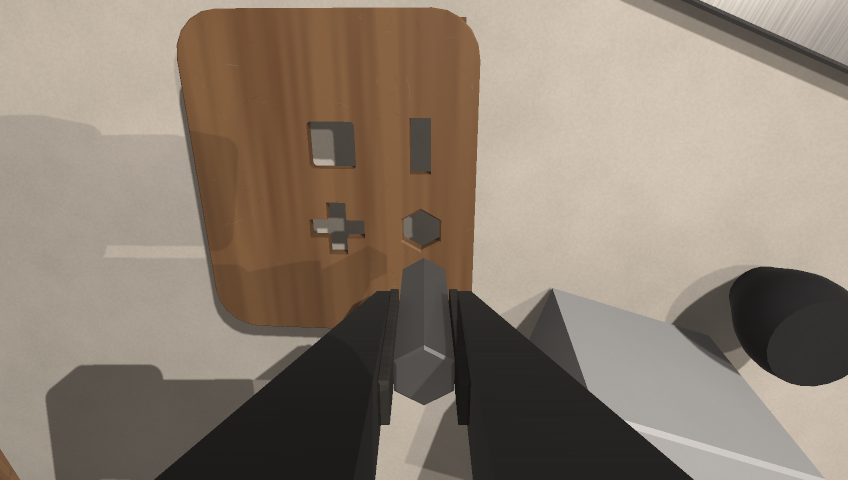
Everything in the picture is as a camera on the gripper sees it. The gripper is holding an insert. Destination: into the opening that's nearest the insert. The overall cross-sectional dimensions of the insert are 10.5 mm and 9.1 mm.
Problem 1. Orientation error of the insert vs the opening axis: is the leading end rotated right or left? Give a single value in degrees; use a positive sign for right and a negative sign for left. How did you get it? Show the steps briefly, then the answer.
Leading end at (423, 279)
30 mm back along its center line: (423, 353)
If it were straight, that would be at (411, 361)
The difference has a component of 11.0 px right
At about 6.17 px/mm, that's 11.0 / 6.17 = 1.8 mm
Its tail end leans asin(1.8 / 30) = 3° that way, so its leading end points left
Final answer: -3
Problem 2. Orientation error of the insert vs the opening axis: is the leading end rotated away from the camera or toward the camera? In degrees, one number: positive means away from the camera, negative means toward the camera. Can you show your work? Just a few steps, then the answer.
Leading end at (423, 279)
30 mm back along its center line: (423, 353)
If it were straight, that would be at (411, 361)
The difference has a component of 10.0 px toward the camera
At about 5.18 px/mm, that's 10.0 / 5.18 = 1.9 mm
Its tail end leans asin(1.9 / 30) = 4° that way, so its leading end points away from the camera
Final answer: 4
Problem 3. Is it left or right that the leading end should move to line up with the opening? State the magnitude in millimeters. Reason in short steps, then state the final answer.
Leading end at (423, 279), opening at (420, 231)
Gap along the axis ≈ 29.4 mm
Pushed straight in, it lands at (431, 231)
Its miss has a component of 10.7 px right
Scale that way ≈ 3.71 px/mm
Offset = 10.7 / 3.71 = 2.9 mm
Final answer: Left, 2.9 mm
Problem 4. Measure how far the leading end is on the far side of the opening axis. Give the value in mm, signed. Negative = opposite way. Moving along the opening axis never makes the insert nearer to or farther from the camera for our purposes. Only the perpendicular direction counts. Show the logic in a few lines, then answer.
Leading end at (423, 279), opening at (420, 231)
Gap along the axis ≈ 29.4 mm
Pushed straight in, it lands at (431, 231)
Its miss has a component of 1.7 px toward the camera
Scale that way ≈ 3.46 px/mm
Offset = 1.7 / 3.46 = 0.5 mm
Final answer: -0.5
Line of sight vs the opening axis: 21°
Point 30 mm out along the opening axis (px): (410, 280)
